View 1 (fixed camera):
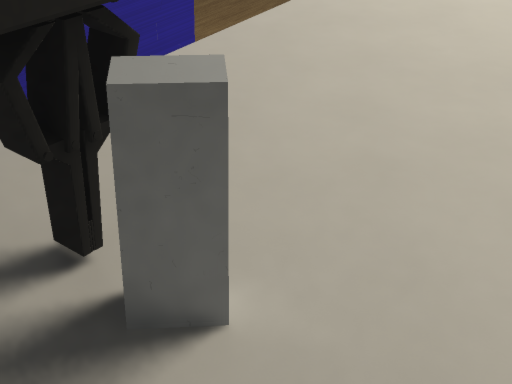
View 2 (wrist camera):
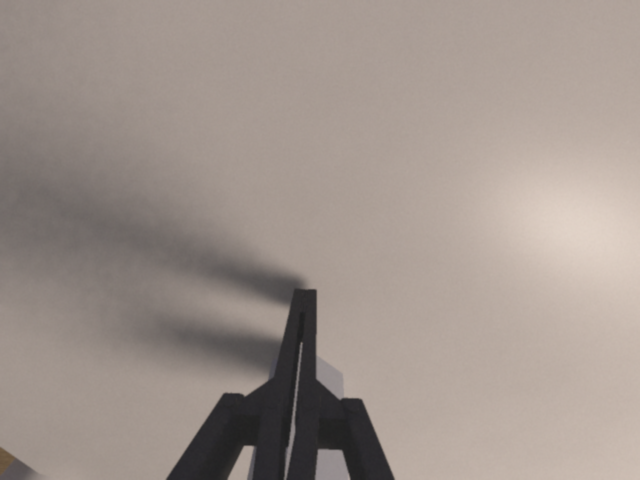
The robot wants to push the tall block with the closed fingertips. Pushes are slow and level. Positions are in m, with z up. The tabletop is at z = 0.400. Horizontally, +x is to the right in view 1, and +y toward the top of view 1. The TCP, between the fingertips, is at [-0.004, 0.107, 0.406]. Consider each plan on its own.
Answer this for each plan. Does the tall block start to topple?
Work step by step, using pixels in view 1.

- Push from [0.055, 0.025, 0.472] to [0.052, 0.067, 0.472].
Center of mass: [173, 198]
Path: [178, 220] to [178, 166]
The push is 0.072 m up, and the edge of the base is 0.015 m past the center of mass.
Tipping takes table friction over about 0.2, and most tables have more.
Answer: Yes.

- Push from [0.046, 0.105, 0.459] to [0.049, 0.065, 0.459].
Center of mass: [173, 198]
Path: [173, 152] to [173, 196]
The push is 0.059 m up, and the edge of the base is 0.015 m past the center of mass.
Tipping takes table friction over about 0.3, and most tables have more.
Answer: Yes.
